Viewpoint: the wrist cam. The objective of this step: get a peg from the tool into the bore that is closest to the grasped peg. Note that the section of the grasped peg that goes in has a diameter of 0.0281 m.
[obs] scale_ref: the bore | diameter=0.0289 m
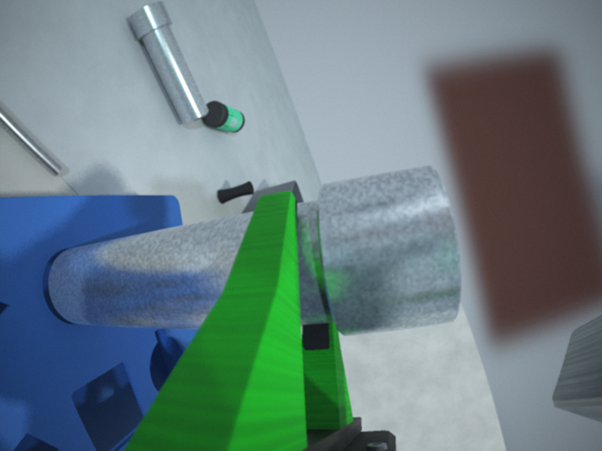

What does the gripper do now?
It's lined up and straight, so guide it straight in.

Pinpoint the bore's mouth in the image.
(73, 286)

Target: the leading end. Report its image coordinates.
(76, 286)

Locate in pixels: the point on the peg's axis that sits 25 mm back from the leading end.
(117, 283)

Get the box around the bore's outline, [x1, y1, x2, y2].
[42, 248, 100, 324]

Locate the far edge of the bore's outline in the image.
(100, 285)

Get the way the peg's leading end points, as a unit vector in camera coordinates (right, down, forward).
[-0.95, 0.15, 0.26]

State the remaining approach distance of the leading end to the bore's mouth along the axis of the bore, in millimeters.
2.6 mm

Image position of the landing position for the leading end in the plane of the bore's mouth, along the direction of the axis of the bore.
(73, 286)

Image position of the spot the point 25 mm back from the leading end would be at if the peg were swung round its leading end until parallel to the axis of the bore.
(118, 283)
